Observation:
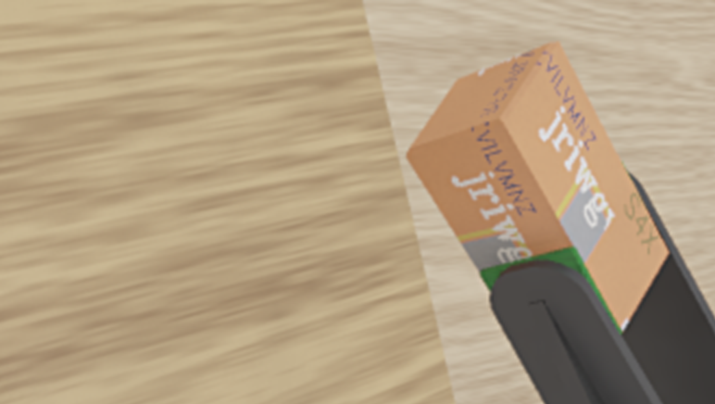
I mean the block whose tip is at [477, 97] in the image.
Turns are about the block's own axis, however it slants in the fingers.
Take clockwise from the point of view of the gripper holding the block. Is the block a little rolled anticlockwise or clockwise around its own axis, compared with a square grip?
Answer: anticlockwise

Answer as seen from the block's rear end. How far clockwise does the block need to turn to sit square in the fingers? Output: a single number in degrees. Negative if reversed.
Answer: 5

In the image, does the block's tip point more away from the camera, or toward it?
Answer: toward

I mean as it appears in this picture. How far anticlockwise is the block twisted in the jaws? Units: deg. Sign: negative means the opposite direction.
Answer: -5
